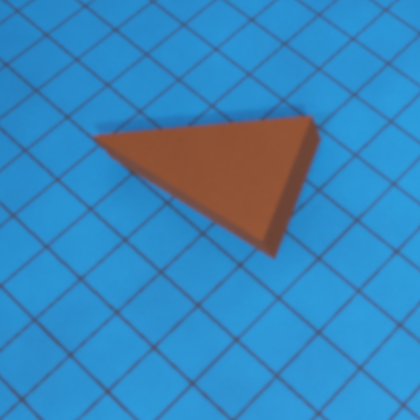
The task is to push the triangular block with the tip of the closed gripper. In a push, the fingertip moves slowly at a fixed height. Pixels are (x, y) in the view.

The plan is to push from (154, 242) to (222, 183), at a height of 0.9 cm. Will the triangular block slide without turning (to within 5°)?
Yes
